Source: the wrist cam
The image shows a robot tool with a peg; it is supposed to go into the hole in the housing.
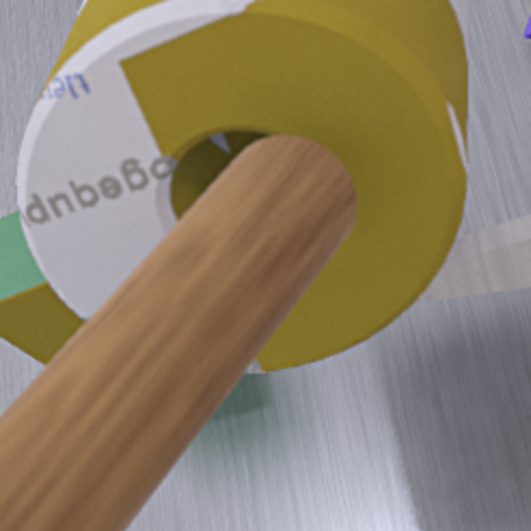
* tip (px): [289, 199]
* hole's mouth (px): [237, 200]
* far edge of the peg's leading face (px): [276, 255]
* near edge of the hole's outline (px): [248, 137]
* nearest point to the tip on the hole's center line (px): [228, 237]
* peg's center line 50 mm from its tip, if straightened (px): [248, 426]
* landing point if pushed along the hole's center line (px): [296, 162]
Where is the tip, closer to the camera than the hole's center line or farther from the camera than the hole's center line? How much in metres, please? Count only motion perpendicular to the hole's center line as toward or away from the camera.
closer, 0.0082 m
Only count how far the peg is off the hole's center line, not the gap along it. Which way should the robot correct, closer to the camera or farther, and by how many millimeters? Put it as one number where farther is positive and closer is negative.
+8.2 mm
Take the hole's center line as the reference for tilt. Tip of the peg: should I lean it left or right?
Left.
